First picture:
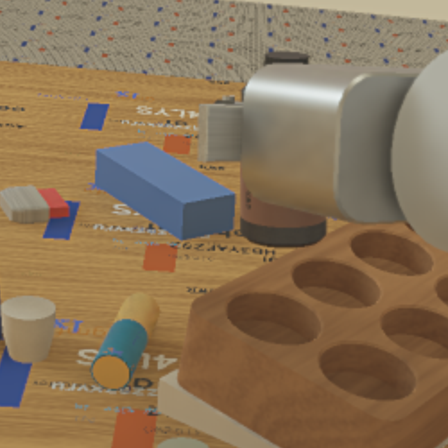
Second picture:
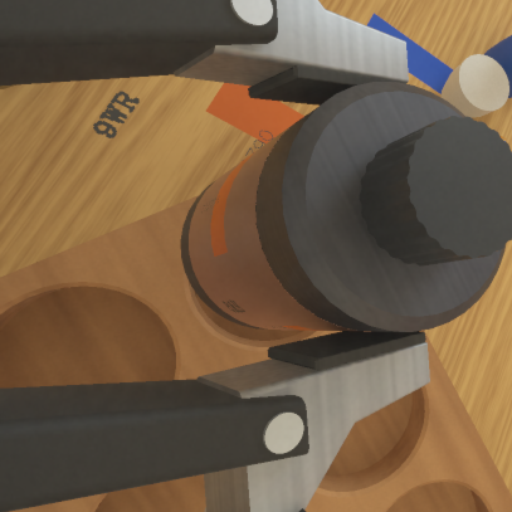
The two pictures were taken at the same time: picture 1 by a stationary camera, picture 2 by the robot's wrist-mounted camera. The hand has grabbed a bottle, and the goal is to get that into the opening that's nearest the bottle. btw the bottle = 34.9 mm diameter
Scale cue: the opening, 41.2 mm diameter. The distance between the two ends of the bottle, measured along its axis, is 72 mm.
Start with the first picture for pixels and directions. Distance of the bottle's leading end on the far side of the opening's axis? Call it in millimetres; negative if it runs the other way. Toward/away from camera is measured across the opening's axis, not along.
-6
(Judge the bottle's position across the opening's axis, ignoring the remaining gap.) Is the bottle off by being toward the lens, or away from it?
Toward the lens, 6 mm.
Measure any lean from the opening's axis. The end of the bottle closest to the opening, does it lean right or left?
It leans right.
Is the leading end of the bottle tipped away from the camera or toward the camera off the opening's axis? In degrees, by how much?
toward, 10°
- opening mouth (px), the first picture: [274, 316]
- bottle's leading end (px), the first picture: [283, 236]
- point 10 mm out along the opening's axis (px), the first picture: [279, 296]
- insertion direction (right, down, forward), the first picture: [-0.24, 0.80, 0.55]
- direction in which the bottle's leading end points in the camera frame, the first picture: [-0.04, 0.91, 0.41]
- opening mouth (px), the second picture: [274, 272]
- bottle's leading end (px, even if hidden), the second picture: [272, 246]
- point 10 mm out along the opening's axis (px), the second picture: [276, 273]
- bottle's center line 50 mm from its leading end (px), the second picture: [384, 212]
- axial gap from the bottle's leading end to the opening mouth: 40 mm
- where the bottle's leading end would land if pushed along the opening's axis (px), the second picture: [264, 249]
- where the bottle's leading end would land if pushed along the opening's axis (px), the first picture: [263, 320]
